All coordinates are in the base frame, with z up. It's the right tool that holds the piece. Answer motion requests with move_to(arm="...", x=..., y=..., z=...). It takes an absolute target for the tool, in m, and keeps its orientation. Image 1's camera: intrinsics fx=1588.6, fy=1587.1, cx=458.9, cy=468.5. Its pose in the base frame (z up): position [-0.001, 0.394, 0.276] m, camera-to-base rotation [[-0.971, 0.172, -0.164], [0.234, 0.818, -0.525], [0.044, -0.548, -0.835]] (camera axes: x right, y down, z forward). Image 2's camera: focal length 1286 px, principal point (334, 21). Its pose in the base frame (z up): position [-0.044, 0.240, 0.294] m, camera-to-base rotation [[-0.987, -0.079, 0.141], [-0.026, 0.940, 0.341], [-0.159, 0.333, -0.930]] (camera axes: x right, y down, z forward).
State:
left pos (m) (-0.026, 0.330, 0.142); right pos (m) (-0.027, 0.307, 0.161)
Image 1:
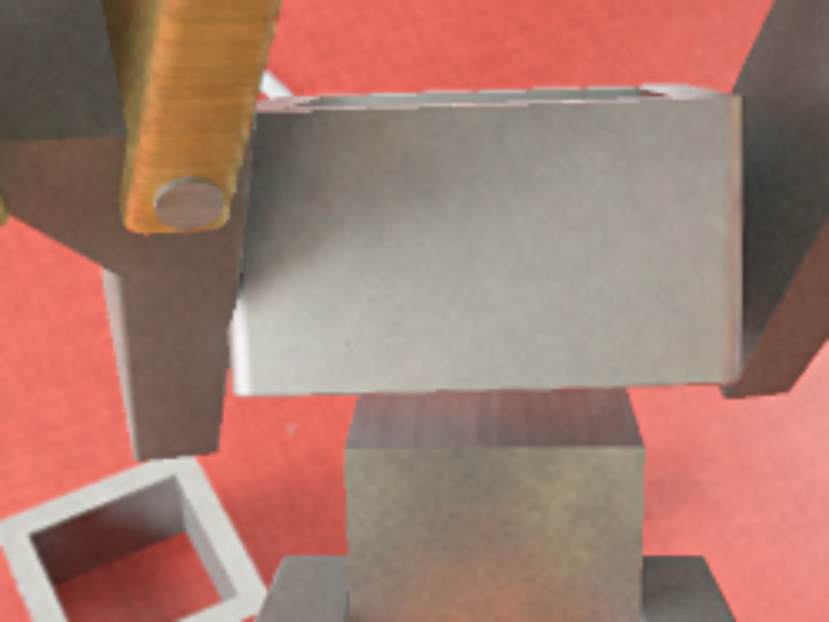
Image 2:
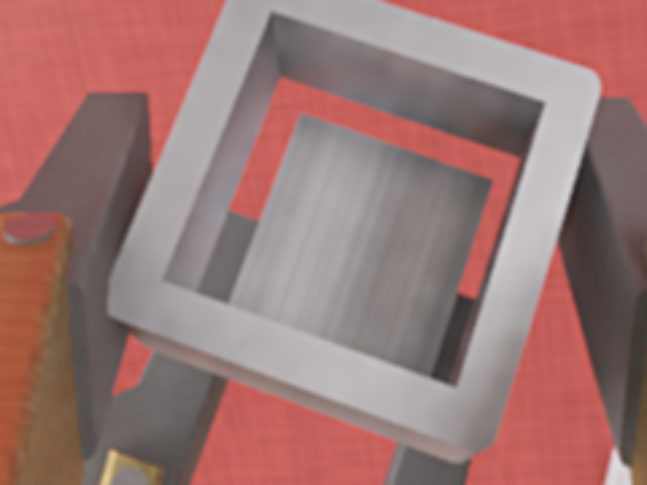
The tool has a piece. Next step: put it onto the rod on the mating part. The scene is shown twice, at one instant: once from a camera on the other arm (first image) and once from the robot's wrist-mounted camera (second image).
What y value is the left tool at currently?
0.330
